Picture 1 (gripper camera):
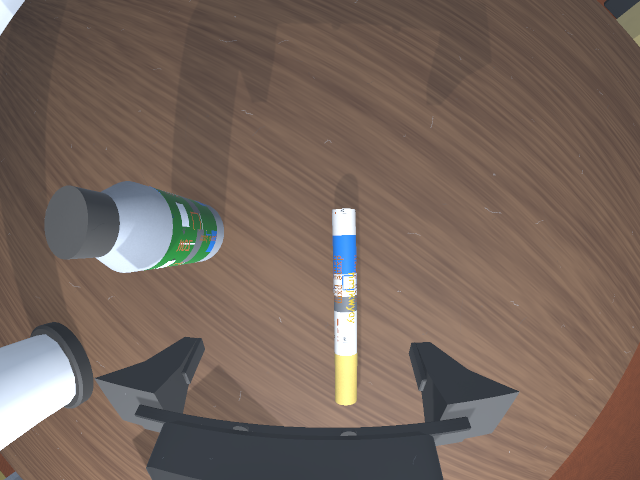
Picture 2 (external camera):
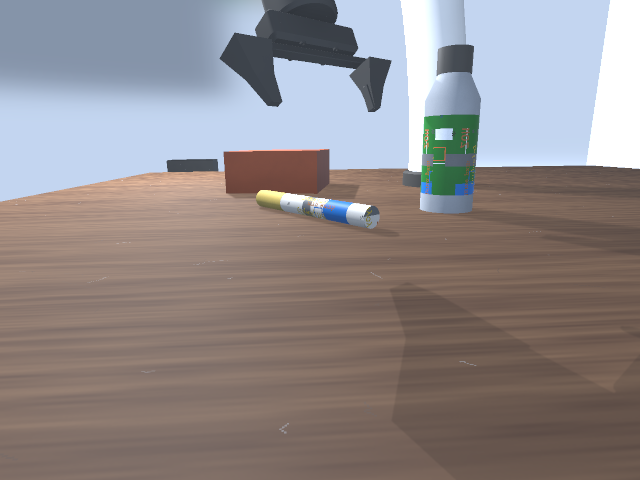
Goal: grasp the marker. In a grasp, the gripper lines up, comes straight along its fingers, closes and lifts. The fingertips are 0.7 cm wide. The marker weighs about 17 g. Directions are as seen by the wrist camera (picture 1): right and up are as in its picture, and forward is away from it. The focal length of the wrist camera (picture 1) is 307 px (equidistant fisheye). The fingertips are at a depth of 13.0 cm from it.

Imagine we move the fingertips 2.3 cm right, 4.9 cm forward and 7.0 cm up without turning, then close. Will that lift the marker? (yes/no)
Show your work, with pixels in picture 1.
Open fingertips: [266, 203] and [424, 204]
Their height above the table: 3.7 cm
Way in: clear.
Between the pads: nothing. They close 4.8 cm to the side of it.
Answer: no

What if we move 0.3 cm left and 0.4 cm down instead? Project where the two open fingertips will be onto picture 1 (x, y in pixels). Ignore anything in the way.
[198, 350] and [402, 356]

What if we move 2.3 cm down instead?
[208, 386] and [405, 392]

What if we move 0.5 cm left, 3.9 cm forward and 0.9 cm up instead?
[219, 307] and [383, 310]

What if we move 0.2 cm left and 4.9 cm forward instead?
[228, 318] and [384, 320]
